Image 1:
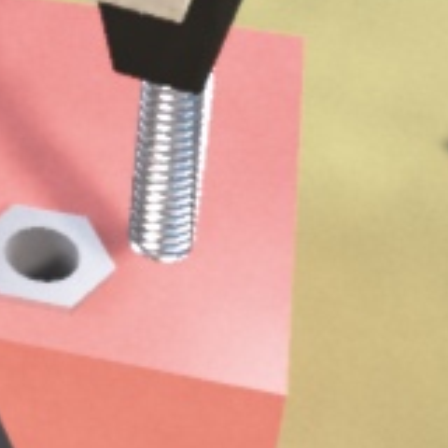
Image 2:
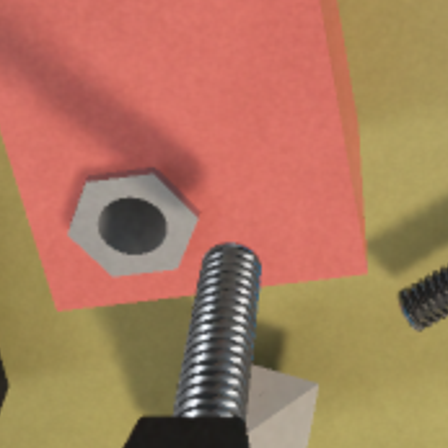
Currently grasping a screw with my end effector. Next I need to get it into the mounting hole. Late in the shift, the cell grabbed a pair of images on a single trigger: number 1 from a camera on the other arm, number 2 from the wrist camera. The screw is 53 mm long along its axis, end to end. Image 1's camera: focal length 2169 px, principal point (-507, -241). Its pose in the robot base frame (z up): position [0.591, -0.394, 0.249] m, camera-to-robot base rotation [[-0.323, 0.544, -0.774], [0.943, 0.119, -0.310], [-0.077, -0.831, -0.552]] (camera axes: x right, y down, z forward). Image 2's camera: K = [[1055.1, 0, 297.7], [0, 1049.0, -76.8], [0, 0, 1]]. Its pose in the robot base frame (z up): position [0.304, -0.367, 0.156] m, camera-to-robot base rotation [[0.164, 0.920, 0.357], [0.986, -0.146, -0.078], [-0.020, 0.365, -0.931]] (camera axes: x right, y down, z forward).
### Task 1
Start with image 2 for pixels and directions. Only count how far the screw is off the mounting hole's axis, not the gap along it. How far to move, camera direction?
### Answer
3 mm away from the camera.
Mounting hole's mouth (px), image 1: (42, 254)
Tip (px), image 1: (160, 240)
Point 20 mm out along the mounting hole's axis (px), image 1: (52, 139)
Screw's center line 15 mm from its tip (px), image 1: (169, 150)
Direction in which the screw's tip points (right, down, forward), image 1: [0.09, 0.83, 0.54]
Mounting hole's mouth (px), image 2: (132, 226)
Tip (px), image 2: (231, 265)
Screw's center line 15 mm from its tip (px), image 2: (218, 352)
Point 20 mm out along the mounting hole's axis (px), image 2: (104, 334)
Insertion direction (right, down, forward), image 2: [0.02, -0.36, 0.93]
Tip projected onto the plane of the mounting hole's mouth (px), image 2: (236, 225)
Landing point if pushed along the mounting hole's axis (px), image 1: (154, 286)
